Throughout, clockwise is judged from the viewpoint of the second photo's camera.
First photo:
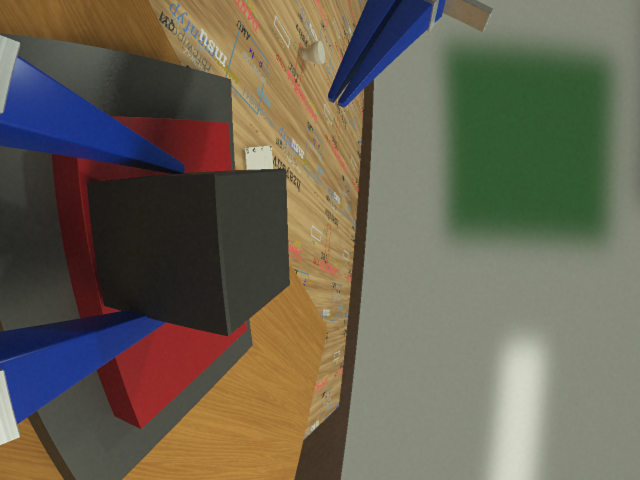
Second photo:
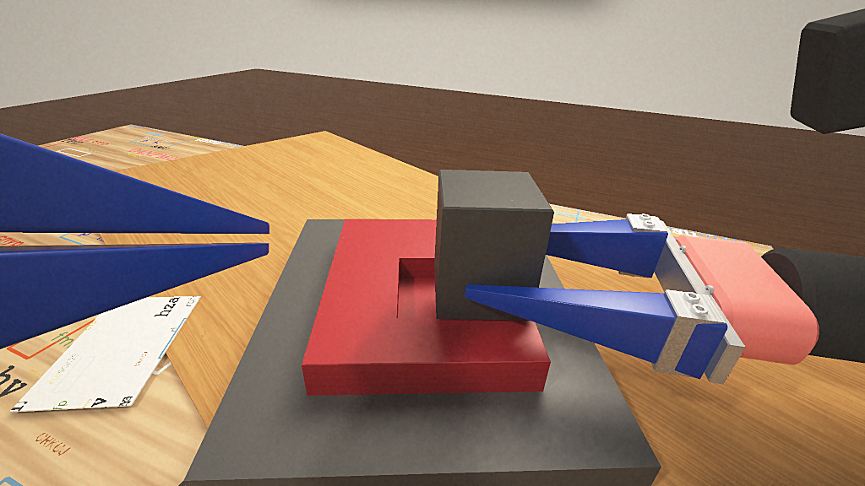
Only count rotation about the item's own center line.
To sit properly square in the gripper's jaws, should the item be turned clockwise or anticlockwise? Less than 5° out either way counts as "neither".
Clockwise
